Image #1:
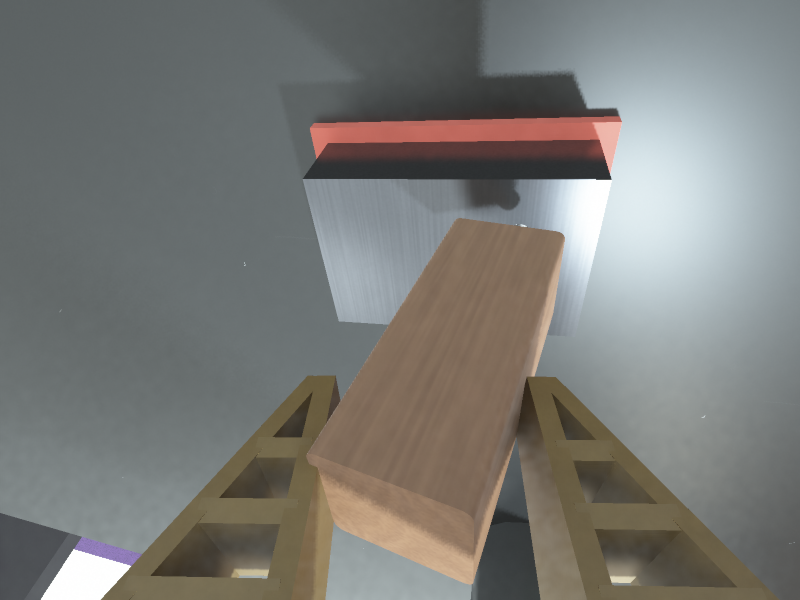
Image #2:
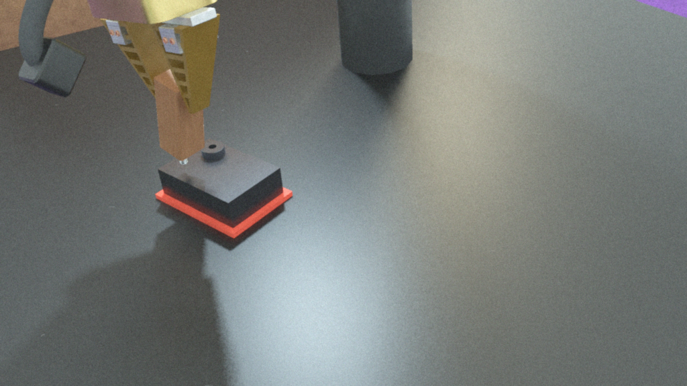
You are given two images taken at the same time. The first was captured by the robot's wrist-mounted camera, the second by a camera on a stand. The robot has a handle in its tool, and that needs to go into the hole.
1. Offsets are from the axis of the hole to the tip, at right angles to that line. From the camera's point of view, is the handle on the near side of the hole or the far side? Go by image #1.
The near side.
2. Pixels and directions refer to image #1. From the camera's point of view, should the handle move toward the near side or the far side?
Toward the far side.
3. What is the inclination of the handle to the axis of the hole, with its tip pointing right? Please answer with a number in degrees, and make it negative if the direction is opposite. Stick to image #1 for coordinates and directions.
13
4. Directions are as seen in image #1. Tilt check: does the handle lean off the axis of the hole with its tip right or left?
Right
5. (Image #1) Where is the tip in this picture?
[520, 233]
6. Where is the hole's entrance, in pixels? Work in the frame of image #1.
[511, 313]
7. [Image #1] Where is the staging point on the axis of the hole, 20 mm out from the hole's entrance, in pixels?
[510, 363]
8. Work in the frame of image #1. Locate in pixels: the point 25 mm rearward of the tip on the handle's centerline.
[494, 291]
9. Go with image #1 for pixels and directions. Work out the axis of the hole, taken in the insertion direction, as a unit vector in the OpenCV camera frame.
[0.18, -0.67, 0.72]
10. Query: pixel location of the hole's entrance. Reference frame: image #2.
[212, 146]
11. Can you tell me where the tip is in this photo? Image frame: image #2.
[183, 162]
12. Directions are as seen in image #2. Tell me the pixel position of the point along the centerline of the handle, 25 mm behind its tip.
[181, 137]
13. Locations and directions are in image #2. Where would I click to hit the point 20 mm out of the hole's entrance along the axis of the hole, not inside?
[208, 125]
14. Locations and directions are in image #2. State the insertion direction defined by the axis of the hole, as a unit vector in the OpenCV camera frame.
[0.06, 0.81, 0.58]
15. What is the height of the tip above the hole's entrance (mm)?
1 mm
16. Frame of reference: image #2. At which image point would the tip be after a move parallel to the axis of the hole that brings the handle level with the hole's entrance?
[183, 163]
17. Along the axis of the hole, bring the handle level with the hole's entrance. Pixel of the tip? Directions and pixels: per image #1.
[520, 230]
